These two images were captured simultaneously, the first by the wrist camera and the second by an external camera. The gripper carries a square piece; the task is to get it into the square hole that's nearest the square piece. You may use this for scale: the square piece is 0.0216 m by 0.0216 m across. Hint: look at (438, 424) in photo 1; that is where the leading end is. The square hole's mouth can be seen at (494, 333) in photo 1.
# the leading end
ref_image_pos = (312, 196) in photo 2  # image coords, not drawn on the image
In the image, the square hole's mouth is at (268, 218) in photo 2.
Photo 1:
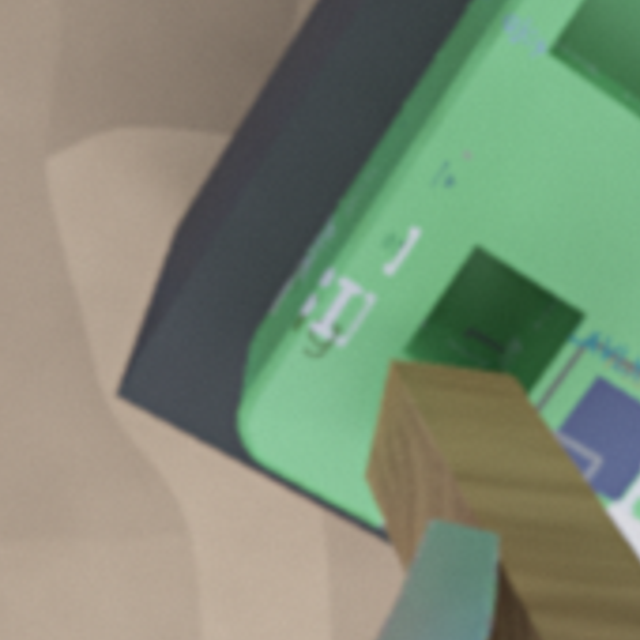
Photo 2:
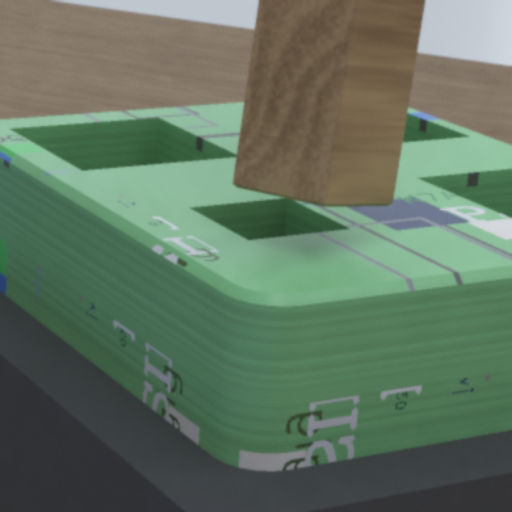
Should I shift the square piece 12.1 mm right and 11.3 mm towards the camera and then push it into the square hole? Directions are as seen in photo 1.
Not yet. Tilt the square piece's rear end 10° left, pivoting on its leading end. Roll it 20° clockwise, as seen from its rear end. Then make that move, and push it straight in.
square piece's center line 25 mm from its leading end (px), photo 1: (472, 487)
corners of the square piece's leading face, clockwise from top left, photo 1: (392, 361), (508, 378), (480, 485), (367, 471)
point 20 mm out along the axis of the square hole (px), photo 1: (504, 377)
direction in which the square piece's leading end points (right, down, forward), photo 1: [-0.32, -0.43, 0.85]
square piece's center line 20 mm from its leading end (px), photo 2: (328, 90)
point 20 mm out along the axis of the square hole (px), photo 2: (276, 118)
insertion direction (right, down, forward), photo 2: [-0.04, 0.94, 0.34]
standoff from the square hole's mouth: 9.0 mm
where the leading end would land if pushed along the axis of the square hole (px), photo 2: (308, 242)
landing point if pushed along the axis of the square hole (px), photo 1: (435, 404)
